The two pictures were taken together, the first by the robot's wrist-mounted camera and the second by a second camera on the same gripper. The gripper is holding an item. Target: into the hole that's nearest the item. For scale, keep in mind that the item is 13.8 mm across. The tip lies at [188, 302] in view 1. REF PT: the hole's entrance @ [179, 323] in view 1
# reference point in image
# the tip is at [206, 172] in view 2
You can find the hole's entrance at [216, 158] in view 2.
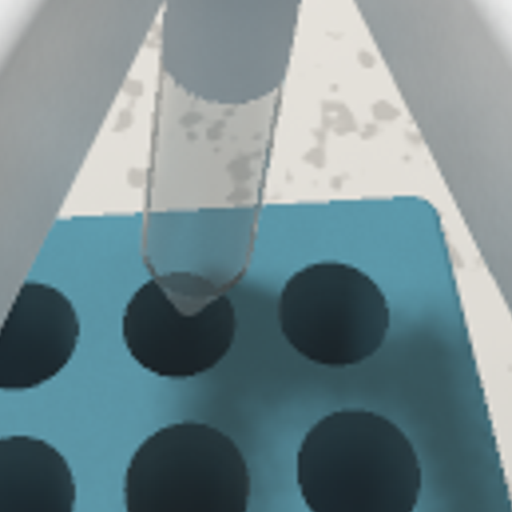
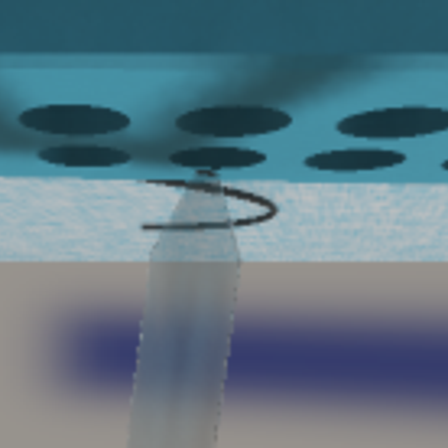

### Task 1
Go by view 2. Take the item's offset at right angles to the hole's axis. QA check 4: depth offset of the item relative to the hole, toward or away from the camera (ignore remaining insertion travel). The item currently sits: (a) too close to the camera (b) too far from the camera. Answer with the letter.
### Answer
b

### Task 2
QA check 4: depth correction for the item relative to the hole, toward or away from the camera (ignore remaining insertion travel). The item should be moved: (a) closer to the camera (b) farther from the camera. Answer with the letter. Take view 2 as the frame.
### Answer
a

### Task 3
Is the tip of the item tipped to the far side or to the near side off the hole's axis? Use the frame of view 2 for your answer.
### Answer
Far side

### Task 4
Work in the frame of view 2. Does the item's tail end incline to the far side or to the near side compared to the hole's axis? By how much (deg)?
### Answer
2 degrees to the near side
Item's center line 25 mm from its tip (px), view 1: [206, 179]
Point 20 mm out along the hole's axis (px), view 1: [179, 223]
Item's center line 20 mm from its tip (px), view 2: [188, 307]
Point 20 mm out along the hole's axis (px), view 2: [208, 297]
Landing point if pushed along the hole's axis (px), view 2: [207, 161]
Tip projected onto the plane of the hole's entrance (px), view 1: [188, 310]
